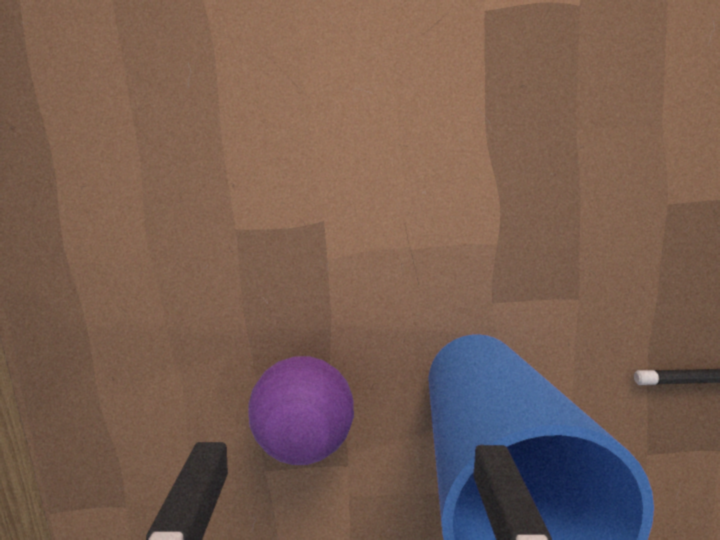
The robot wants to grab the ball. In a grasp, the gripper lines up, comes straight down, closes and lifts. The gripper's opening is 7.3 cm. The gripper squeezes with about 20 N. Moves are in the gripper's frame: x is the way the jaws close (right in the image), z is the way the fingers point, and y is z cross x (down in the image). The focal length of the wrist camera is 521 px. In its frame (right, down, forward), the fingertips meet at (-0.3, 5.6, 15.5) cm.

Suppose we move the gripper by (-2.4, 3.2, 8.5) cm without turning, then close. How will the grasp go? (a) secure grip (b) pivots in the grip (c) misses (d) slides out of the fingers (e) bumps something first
a

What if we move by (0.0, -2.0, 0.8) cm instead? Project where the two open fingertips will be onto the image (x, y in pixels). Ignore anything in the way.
(231, 384) and (472, 387)

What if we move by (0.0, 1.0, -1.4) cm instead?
(217, 521) and (482, 523)

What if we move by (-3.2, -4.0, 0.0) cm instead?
(104, 327) and (367, 331)

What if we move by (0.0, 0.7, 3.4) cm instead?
(251, 420) and (451, 423)
